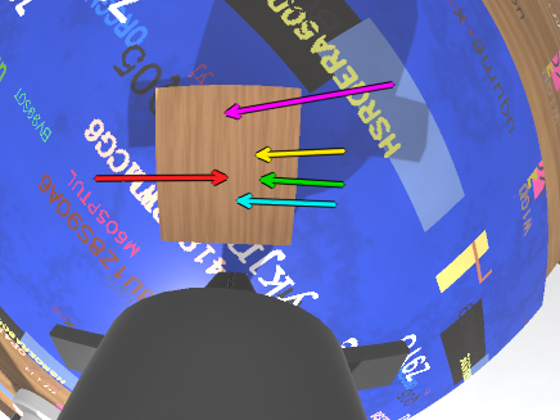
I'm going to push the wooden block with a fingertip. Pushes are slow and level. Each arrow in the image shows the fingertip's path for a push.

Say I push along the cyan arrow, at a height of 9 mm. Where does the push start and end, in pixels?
From (334, 204) to (239, 200)

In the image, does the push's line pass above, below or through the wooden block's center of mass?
Below it

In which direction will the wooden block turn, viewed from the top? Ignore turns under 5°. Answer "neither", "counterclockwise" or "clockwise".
clockwise
